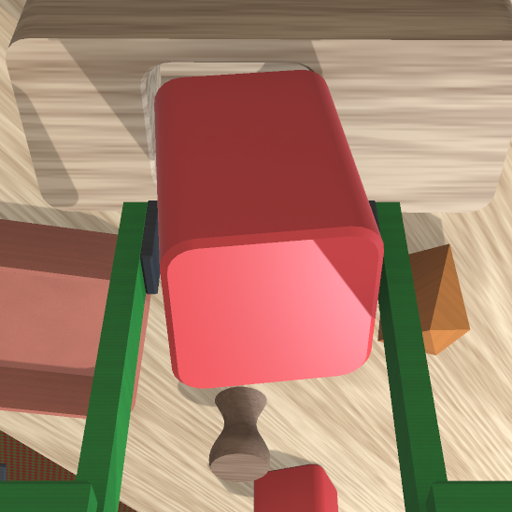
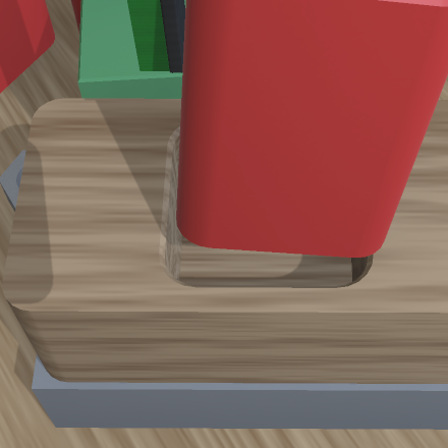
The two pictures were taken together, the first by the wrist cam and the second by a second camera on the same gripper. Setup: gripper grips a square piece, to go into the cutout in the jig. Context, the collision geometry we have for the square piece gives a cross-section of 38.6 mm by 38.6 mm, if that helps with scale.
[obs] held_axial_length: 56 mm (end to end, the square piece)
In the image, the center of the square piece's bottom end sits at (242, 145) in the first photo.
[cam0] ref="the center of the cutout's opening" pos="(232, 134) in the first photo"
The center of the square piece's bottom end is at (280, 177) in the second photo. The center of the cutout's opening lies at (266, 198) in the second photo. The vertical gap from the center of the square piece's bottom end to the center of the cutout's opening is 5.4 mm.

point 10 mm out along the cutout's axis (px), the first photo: (231, 161)
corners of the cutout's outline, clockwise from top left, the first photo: (142, 64), (318, 65), (310, 194), (157, 194)
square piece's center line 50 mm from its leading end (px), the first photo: (269, 295)
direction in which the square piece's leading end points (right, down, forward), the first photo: [-0.12, -0.66, 0.74]
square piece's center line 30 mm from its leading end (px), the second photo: (304, 51)
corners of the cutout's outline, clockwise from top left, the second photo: (173, 122), (359, 122), (370, 283), (161, 282)
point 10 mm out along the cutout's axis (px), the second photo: (266, 166)
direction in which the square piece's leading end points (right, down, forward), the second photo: [-0.12, 0.55, 0.82]
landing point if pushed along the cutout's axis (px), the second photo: (279, 193)
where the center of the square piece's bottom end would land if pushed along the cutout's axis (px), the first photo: (243, 130)

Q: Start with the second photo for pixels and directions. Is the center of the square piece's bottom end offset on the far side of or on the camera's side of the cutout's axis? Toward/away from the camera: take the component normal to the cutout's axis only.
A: far side

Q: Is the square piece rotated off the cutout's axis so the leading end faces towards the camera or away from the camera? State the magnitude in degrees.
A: towards, 5°

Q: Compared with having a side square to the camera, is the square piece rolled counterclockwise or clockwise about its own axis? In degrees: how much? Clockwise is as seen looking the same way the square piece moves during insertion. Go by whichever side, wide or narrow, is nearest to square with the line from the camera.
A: counterclockwise, 9°

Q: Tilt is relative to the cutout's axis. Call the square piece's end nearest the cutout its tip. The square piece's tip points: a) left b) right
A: a

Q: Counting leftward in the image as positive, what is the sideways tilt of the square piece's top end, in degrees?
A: -7°

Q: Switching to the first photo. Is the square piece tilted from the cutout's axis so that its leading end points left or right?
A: left

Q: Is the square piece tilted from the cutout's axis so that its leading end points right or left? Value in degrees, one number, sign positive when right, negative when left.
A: -6

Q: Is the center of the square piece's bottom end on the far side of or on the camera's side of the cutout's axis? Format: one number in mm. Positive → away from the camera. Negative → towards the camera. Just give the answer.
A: -1.2

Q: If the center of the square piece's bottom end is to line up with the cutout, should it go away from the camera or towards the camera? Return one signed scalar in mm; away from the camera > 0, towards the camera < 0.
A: +1.2
